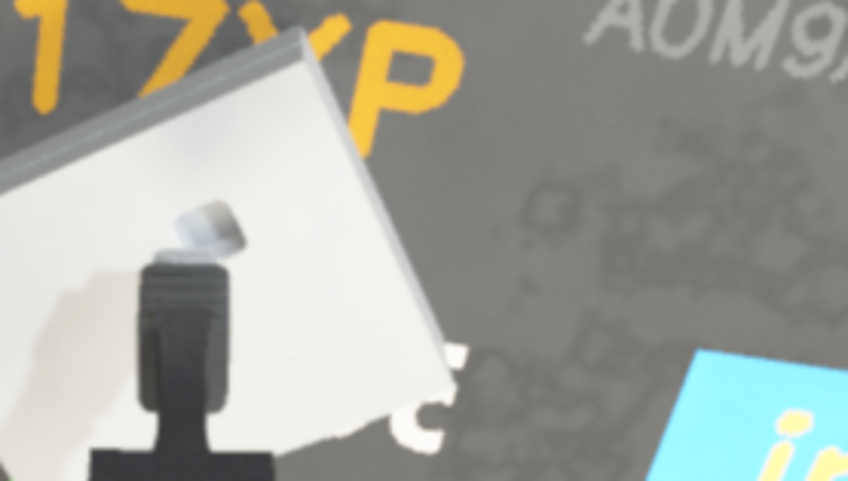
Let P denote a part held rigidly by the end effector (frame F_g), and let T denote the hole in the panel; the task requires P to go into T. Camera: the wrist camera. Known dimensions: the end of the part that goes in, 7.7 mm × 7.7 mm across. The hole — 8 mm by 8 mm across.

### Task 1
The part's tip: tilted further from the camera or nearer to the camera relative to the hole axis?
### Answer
Nearer
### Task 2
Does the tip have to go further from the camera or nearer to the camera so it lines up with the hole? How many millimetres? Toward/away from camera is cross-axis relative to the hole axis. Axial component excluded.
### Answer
4.6 mm further
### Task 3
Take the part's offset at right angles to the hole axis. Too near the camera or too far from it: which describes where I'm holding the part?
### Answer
Too near the camera.
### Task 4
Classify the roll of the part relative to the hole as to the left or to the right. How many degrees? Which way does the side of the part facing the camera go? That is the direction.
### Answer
27 degrees right
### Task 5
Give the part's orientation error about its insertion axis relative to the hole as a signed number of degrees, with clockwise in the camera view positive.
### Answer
27°
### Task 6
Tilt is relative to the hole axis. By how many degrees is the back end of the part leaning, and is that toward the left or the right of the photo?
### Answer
2°, toward the right.
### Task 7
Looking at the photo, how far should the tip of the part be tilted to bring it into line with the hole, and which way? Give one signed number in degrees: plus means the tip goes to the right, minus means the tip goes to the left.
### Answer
2°
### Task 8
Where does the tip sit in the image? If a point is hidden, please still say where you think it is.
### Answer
(184, 272)
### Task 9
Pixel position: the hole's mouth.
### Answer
(209, 235)
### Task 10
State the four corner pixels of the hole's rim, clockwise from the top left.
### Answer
(167, 221), (224, 197), (250, 249), (194, 272)
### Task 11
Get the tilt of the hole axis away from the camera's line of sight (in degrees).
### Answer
26
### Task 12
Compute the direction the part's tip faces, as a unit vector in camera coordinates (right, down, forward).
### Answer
[0.02, -0.65, 0.76]
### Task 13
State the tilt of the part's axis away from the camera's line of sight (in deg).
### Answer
37
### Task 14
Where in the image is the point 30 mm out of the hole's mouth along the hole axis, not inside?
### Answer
(201, 356)
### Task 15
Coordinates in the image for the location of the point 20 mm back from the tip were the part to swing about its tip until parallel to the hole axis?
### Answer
(176, 362)
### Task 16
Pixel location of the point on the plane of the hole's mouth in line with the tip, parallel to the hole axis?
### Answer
(191, 201)
